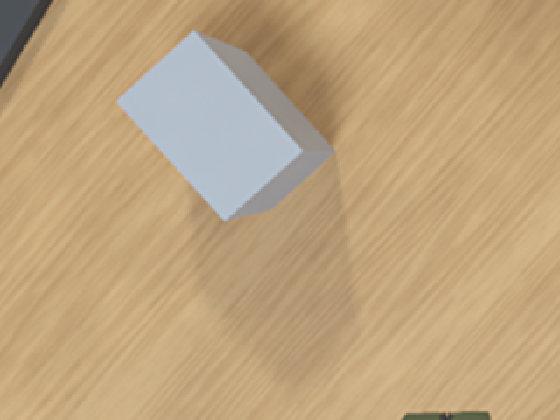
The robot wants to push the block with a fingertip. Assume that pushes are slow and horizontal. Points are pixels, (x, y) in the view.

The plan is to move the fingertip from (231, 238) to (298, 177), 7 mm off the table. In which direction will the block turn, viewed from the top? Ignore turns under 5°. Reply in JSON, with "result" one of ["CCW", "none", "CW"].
{"result": "CCW"}
